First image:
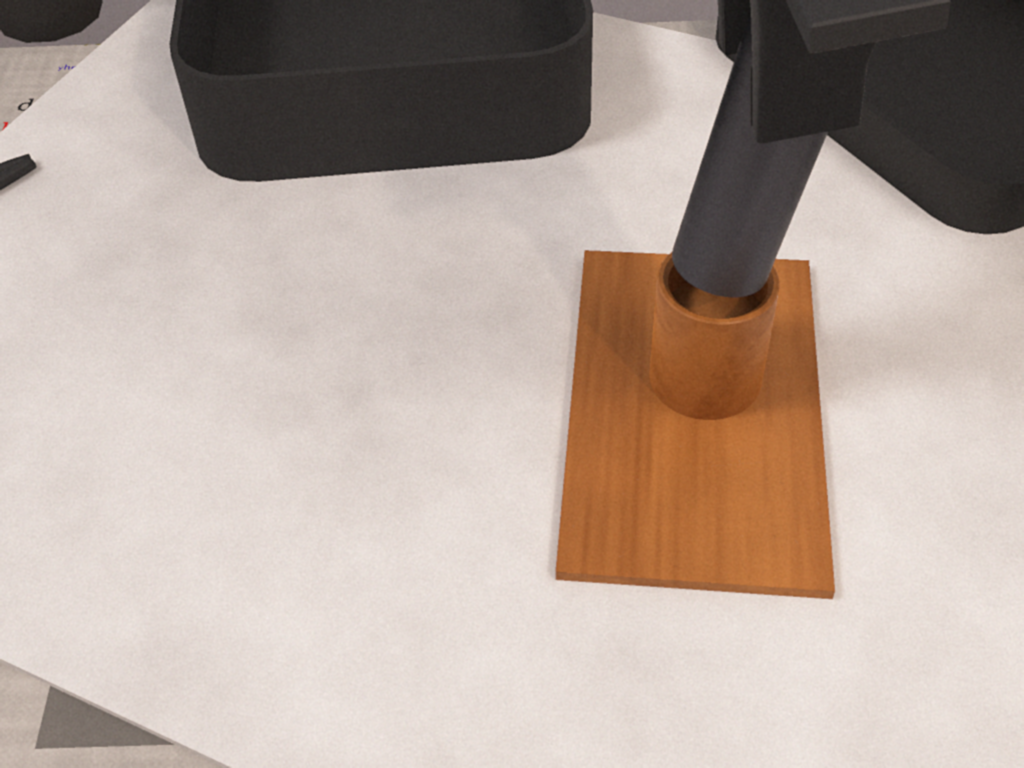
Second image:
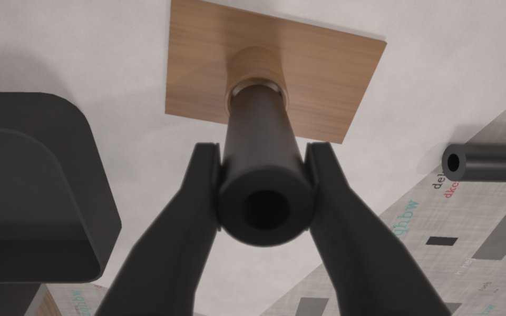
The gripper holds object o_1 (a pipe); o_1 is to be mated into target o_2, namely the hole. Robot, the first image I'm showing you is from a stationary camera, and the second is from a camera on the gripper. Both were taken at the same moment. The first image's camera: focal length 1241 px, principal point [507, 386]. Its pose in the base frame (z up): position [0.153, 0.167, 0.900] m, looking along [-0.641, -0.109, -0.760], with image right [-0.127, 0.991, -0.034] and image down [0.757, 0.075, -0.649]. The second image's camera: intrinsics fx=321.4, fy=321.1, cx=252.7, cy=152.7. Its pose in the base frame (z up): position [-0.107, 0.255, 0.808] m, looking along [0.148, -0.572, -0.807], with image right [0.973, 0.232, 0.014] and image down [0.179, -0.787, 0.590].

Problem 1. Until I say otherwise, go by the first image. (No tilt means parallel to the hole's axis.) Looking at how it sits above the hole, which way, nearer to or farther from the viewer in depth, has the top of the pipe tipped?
Away from the viewer

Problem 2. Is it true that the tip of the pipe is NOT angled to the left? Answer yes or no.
no

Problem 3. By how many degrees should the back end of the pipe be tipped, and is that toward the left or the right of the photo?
10°, toward the left.
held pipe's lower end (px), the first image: [720, 262]
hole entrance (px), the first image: [718, 279]
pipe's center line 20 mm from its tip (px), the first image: [741, 203]
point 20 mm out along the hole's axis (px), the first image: [725, 222]
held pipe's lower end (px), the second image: [257, 111]
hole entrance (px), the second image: [256, 104]
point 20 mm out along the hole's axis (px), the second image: [257, 125]
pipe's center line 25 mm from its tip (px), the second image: [259, 130]
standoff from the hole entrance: 6.3 mm
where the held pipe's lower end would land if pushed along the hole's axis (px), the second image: [257, 104]
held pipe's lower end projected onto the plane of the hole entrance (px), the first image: [717, 279]

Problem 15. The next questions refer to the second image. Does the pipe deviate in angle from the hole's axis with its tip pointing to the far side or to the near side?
far side

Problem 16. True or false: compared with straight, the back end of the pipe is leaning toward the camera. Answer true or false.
true
